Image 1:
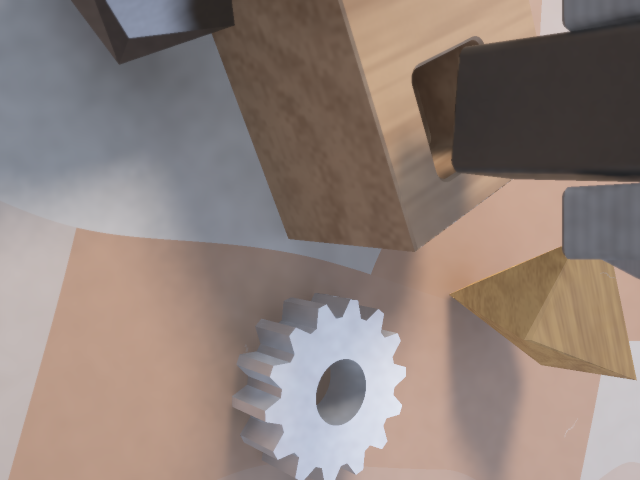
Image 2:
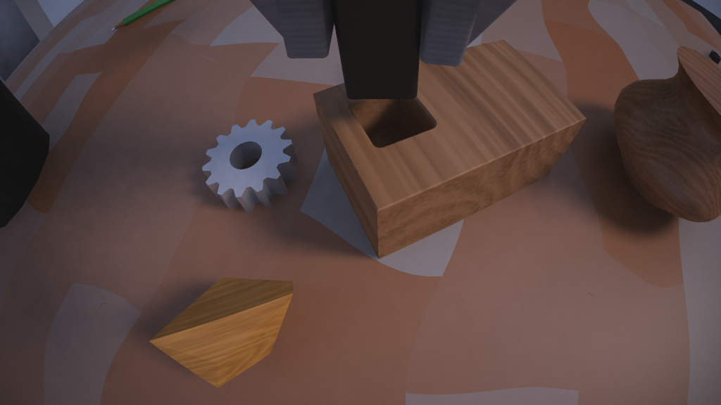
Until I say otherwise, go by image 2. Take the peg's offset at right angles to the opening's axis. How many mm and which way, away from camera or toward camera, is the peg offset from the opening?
5 mm away from the camera.
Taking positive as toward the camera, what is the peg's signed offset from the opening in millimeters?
-5 mm
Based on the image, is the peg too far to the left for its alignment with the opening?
Yes
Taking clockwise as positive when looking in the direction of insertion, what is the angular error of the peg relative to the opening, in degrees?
28°
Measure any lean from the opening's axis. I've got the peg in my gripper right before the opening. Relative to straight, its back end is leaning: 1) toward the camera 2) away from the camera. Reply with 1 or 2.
1
